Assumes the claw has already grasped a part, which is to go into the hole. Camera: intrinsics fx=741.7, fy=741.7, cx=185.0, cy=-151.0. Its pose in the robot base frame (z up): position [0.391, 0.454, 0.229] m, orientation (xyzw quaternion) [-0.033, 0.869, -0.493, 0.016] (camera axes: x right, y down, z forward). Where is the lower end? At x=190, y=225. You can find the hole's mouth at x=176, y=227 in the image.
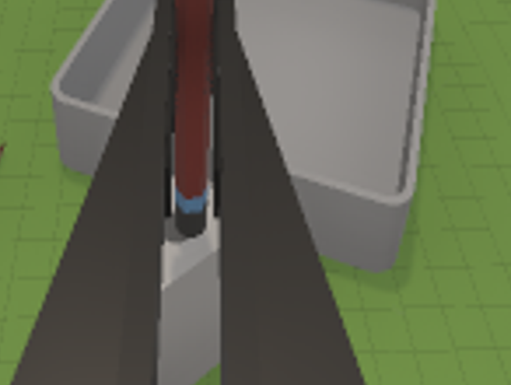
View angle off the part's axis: 32 degrees
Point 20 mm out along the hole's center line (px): x=176, y=173
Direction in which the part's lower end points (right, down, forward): [-0.01, 0.86, 0.51]
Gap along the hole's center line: 3 mm
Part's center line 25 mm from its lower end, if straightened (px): x=191, y=155
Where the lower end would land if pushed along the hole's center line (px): x=190, y=232

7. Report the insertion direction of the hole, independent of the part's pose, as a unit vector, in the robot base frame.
[0.00, 0.00, -1.00]

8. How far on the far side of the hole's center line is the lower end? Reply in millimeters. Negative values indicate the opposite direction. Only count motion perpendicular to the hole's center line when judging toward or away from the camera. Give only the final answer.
-1

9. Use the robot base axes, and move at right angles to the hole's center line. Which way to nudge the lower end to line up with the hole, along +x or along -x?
+x
